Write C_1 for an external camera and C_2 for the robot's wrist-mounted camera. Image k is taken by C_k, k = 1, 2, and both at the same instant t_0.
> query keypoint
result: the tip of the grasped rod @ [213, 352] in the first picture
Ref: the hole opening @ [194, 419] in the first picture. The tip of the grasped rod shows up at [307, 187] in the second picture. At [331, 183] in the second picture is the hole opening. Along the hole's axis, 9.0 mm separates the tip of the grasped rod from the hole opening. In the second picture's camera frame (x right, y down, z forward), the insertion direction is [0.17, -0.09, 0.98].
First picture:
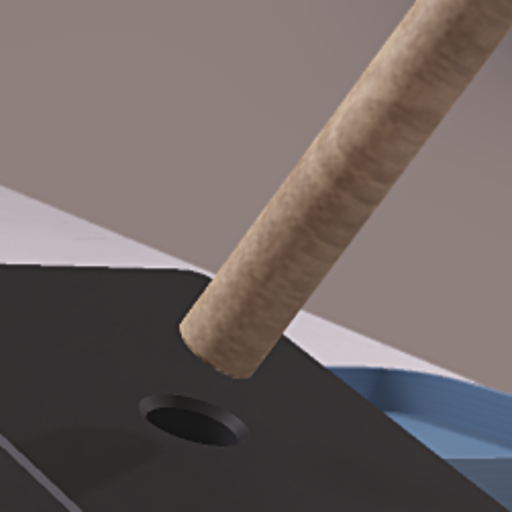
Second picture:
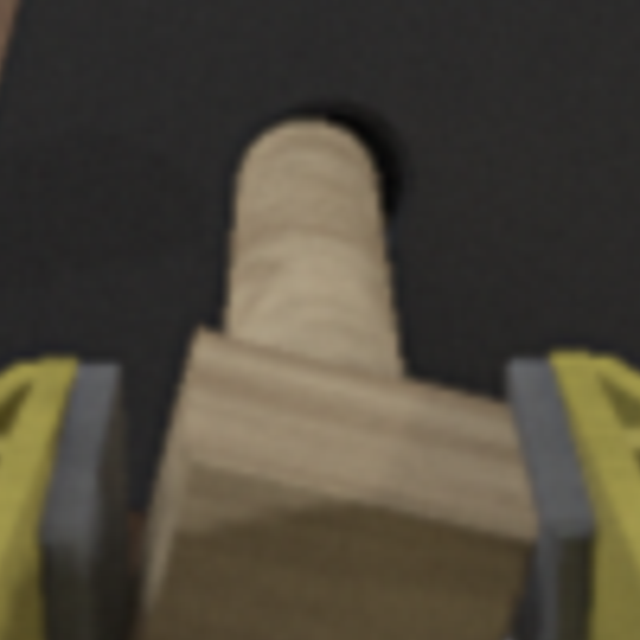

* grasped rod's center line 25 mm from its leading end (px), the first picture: [335, 187]
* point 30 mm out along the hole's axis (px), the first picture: [261, 187]
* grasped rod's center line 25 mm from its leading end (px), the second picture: [309, 295]
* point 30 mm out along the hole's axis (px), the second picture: [251, 188]
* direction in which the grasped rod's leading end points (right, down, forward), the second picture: [-0.02, -0.35, 0.94]
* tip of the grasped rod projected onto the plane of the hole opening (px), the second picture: [328, 185]
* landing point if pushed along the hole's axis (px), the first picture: [193, 420]

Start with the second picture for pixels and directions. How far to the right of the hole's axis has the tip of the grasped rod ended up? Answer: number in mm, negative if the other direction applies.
-0.3

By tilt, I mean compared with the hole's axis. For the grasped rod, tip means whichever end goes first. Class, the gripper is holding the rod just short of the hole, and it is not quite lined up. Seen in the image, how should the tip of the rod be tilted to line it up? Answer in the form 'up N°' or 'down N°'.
down 16°

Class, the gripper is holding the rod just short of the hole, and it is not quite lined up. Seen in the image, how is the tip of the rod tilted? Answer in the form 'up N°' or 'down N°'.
up 16°

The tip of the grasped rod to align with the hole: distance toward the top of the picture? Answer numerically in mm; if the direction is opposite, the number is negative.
+0.2

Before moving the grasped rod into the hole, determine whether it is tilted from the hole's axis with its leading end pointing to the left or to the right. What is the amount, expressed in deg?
11 deg left
